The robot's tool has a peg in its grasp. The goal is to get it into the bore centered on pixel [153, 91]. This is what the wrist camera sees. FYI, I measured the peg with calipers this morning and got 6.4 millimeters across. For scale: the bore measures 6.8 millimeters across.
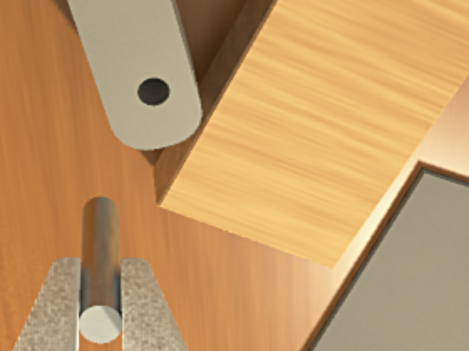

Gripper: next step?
Tilt the peg's back end 8° further from the camera, pivoting on its tip. Shift the peg 11.7 mm to the right and 5.5 mm nearer to the camera. Then slide it straight in.
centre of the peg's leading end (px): (100, 212)
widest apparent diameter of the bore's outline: 32 px
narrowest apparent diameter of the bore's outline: 28 px
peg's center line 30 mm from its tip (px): (100, 312)
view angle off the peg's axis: 29°
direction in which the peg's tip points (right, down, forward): [0.00, -0.29, 0.96]
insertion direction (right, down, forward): [-0.01, -0.43, 0.90]

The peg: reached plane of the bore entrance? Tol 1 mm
no
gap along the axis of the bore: 32.1 mm
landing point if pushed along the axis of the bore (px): (99, 118)
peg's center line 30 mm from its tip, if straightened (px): (102, 336)
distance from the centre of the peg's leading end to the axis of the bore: 12.9 mm
